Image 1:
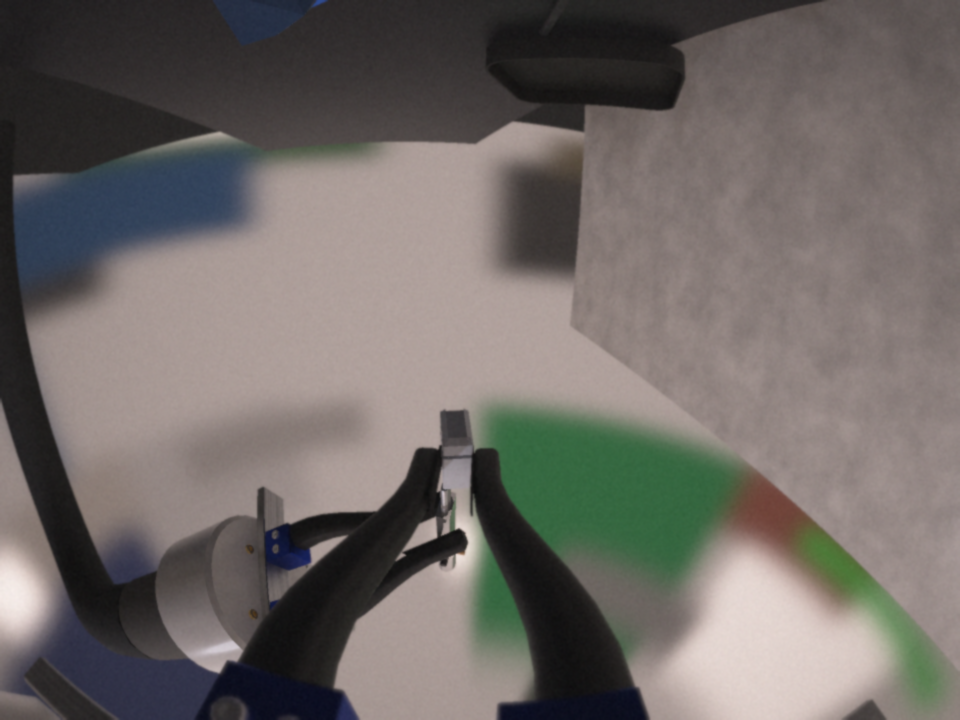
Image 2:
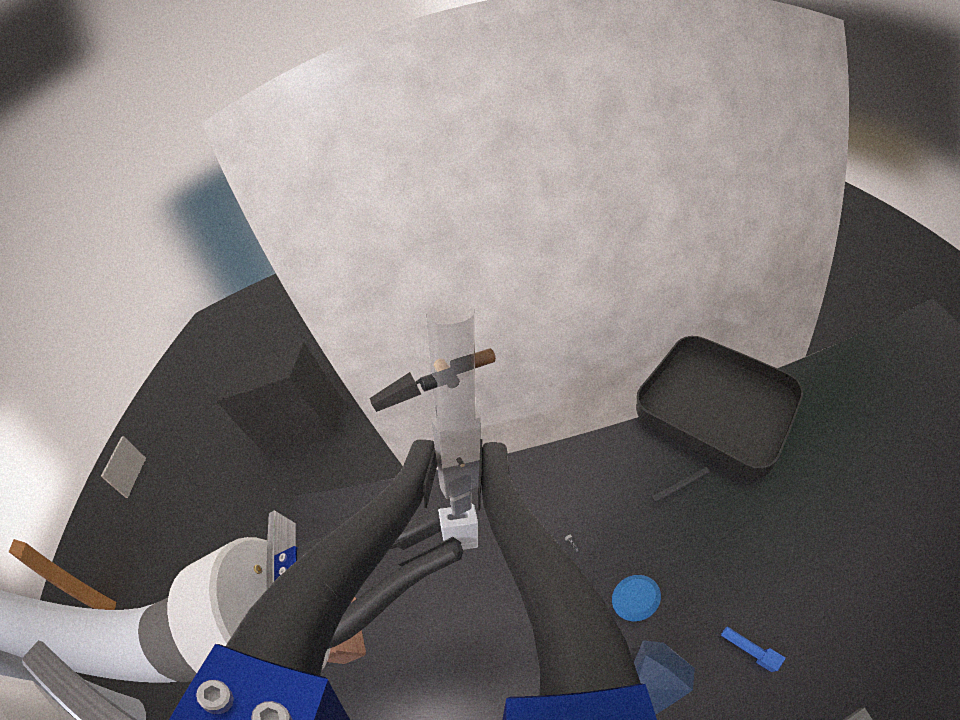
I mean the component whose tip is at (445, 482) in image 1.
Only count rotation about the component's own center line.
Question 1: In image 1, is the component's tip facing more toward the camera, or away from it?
toward

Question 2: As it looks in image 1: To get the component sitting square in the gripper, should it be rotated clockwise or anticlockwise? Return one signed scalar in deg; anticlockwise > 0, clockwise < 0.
30

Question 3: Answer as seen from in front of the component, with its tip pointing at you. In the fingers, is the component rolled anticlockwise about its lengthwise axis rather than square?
no

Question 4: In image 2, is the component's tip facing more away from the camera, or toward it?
away

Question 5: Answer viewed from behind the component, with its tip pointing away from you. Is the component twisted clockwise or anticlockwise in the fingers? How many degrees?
30 degrees anticlockwise
